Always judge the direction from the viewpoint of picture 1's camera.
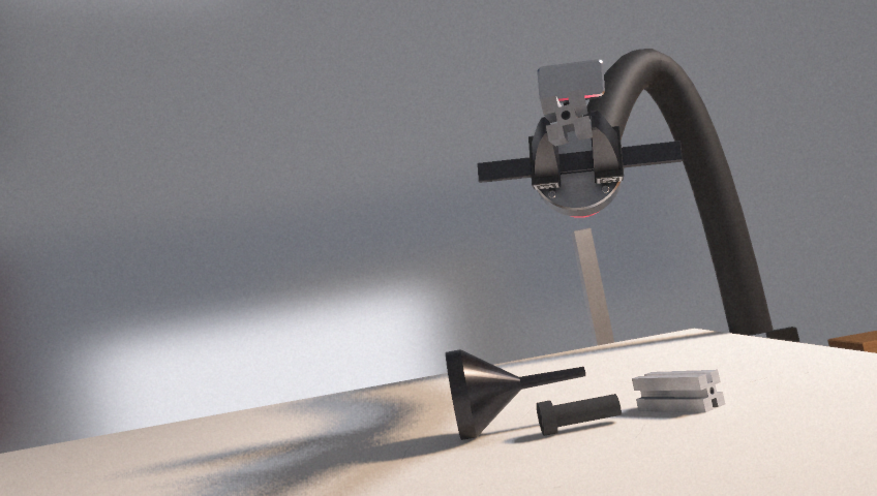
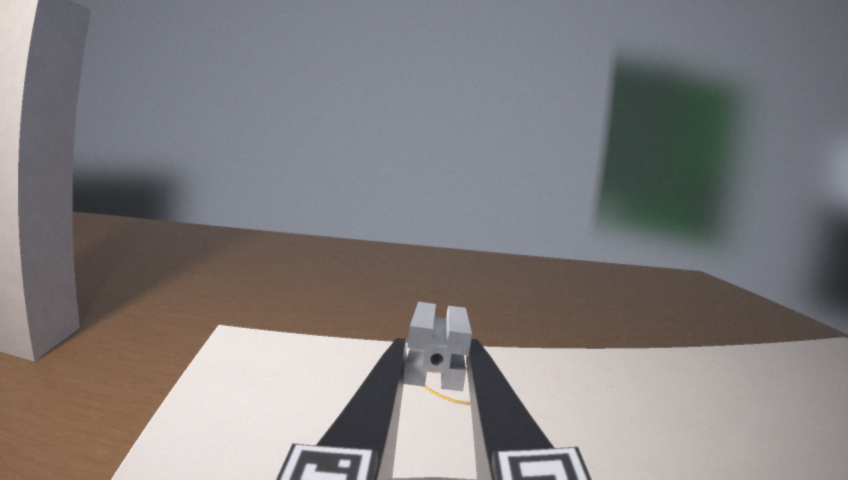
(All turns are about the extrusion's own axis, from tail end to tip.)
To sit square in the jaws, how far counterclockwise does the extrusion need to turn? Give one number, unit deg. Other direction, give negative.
-7
